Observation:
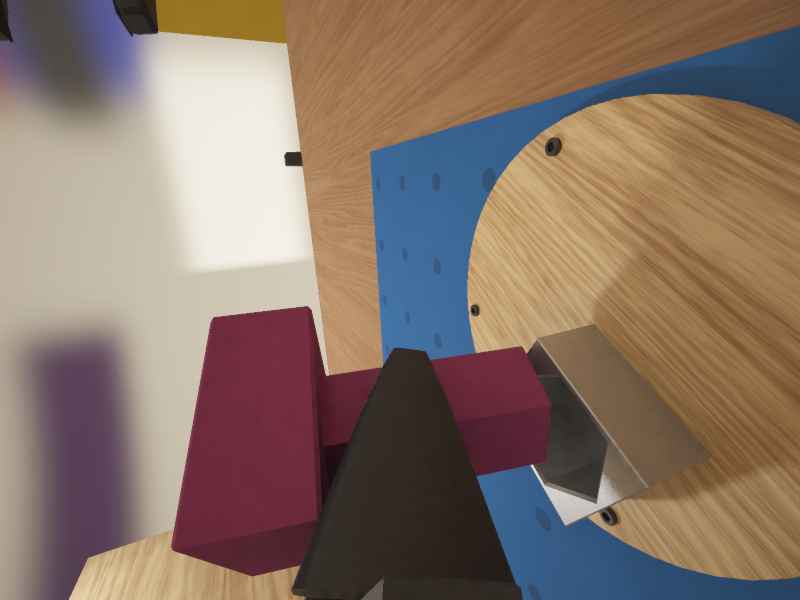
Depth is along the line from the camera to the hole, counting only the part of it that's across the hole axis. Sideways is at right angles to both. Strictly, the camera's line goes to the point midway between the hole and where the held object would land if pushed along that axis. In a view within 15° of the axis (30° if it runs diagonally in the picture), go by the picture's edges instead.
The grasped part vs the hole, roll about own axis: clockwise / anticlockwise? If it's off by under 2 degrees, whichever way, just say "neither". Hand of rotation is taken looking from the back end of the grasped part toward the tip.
neither
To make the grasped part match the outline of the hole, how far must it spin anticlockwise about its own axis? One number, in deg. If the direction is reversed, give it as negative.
0
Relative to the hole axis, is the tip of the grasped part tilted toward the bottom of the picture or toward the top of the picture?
Down
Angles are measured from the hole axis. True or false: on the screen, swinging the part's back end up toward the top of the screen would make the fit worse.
True
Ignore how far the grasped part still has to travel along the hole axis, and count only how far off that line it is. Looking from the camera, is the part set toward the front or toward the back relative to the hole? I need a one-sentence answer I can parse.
It is set toward the back.
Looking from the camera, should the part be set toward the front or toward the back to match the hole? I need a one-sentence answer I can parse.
It should be set toward the front.
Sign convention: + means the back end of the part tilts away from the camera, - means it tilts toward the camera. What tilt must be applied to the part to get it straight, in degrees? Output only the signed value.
-10
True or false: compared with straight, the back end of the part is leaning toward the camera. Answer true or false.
false
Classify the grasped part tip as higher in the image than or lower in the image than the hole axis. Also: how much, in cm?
1.25 cm higher
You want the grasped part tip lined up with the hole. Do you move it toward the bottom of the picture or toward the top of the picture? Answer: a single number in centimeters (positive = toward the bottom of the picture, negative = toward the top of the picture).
1.25
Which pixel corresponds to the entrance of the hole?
(551, 433)
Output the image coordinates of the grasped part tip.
(520, 399)
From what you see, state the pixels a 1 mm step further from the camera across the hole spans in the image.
2.0
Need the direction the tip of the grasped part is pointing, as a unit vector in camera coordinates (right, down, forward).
[0.98, -0.12, 0.16]
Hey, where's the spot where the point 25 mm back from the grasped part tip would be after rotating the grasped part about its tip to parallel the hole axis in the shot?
(456, 420)
